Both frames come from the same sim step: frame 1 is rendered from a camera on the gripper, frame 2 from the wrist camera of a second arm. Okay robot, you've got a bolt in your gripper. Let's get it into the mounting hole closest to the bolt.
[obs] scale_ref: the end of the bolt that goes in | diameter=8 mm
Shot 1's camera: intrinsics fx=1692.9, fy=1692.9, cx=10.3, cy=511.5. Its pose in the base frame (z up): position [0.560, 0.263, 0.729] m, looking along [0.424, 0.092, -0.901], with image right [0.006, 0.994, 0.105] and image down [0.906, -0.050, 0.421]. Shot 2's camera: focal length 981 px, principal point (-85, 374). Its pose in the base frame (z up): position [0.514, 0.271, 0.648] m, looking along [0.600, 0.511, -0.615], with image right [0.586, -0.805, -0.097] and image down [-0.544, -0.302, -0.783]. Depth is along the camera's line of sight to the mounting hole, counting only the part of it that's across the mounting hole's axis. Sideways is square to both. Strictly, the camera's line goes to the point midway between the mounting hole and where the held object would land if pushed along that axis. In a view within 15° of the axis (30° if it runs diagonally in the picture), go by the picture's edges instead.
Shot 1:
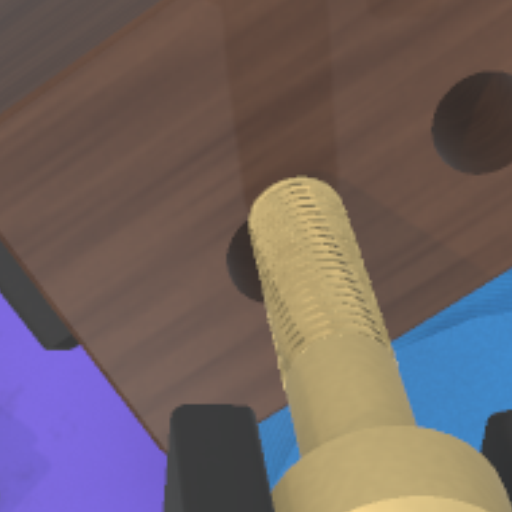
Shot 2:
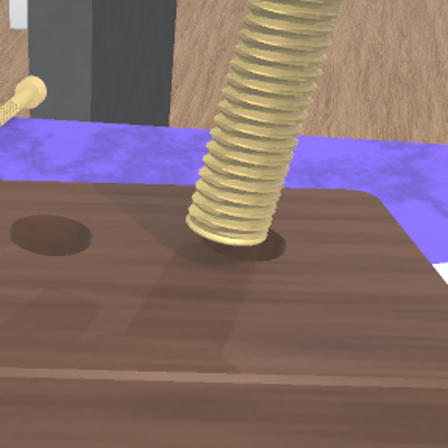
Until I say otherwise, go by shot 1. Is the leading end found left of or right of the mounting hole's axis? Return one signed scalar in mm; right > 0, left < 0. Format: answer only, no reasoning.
2.6
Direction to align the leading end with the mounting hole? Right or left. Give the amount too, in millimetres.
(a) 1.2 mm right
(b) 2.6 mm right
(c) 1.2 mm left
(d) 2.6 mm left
d
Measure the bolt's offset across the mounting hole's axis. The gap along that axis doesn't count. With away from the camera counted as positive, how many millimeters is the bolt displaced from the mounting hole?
-3.5 mm
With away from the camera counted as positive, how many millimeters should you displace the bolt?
3.5 mm
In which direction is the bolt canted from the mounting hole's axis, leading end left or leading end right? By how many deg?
4° right
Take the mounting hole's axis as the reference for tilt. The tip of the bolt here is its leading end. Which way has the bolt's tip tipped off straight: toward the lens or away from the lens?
Toward the lens, by 5°.
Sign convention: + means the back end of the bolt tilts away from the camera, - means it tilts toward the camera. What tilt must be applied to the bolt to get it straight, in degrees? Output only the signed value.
-5
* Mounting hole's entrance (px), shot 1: (277, 256)
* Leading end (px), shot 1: (296, 219)
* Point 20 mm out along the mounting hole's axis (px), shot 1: (319, 358)
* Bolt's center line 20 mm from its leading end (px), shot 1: (331, 346)
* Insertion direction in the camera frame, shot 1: [-0.02, -0.50, 0.86]
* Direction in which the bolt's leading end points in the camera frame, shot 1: [0.01, -0.59, 0.80]
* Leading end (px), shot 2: (225, 229)
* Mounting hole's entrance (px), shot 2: (243, 239)
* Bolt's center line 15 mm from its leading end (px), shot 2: (272, 74)
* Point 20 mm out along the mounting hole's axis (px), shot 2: (293, 41)
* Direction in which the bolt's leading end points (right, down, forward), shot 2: [-0.11, 0.84, 0.54]
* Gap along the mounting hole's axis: 2.7 mm
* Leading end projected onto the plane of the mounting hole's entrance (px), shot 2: (219, 254)
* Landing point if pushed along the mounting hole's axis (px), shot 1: (291, 207)
